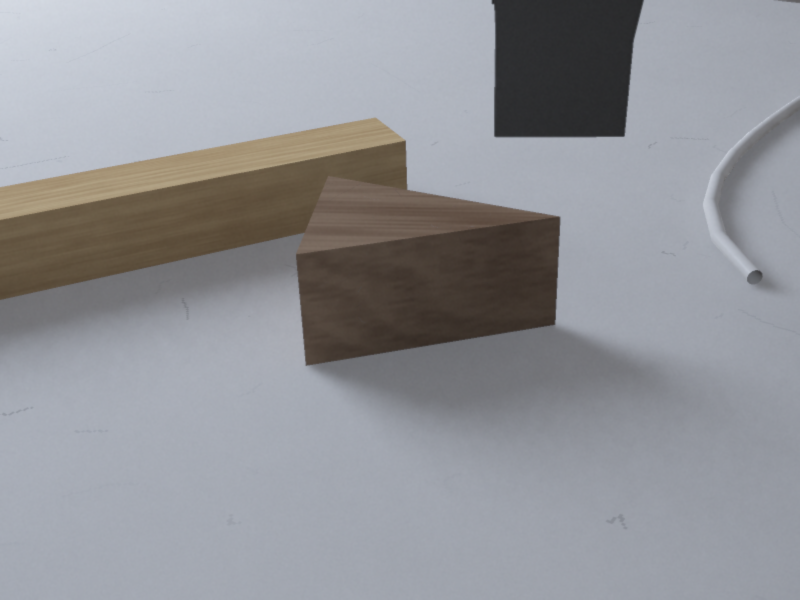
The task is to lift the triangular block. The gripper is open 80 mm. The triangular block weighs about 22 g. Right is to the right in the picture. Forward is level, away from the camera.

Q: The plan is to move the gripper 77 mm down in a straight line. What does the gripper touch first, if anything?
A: The table
